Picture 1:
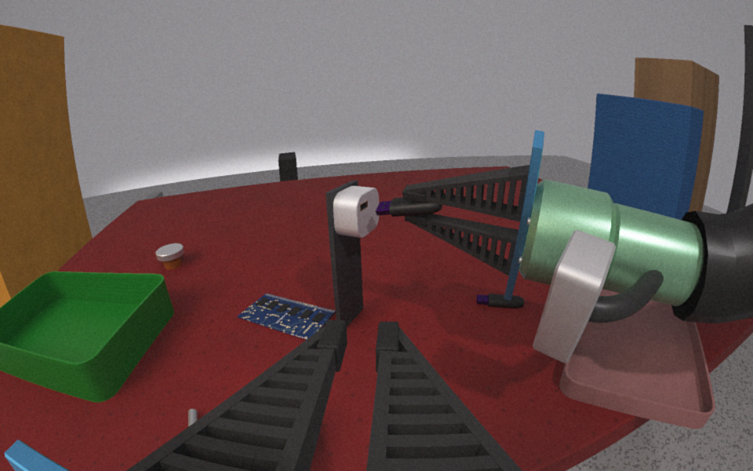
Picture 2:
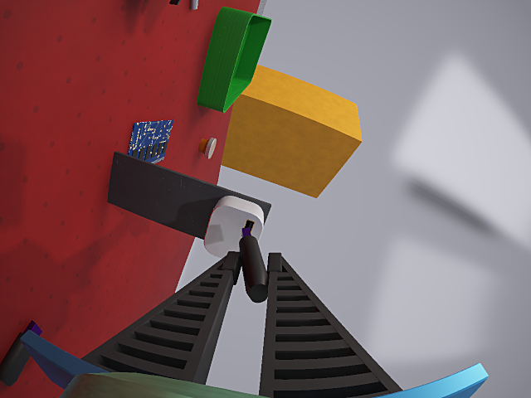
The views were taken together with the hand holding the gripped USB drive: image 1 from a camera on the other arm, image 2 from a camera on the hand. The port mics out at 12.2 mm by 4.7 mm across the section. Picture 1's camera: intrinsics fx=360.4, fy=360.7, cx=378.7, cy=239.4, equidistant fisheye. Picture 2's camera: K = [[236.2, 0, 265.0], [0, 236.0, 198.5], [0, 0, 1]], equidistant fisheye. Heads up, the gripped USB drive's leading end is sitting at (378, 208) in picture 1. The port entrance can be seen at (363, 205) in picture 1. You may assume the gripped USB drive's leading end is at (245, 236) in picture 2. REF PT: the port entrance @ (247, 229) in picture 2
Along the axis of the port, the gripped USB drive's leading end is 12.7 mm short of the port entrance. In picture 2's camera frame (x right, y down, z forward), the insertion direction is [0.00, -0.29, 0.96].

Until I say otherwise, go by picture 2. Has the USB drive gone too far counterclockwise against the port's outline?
Yes
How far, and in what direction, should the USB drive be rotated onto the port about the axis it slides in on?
21 degrees clockwise
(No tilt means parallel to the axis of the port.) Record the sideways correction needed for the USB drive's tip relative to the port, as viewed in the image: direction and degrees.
Right, 11°
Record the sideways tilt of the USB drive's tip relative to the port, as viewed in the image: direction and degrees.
Left, 11°
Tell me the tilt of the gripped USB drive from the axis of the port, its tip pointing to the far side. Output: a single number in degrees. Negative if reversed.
-3
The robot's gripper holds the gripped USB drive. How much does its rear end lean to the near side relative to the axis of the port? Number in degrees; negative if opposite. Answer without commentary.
-3
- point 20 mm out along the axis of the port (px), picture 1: (387, 208)
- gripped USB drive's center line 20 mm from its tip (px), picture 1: (402, 206)
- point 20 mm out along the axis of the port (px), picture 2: (245, 243)
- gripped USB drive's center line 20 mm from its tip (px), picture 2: (250, 255)
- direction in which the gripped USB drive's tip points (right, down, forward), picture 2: [-0.18, -0.36, 0.91]
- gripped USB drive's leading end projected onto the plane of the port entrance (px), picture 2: (247, 228)
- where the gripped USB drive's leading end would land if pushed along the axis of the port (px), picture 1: (363, 206)
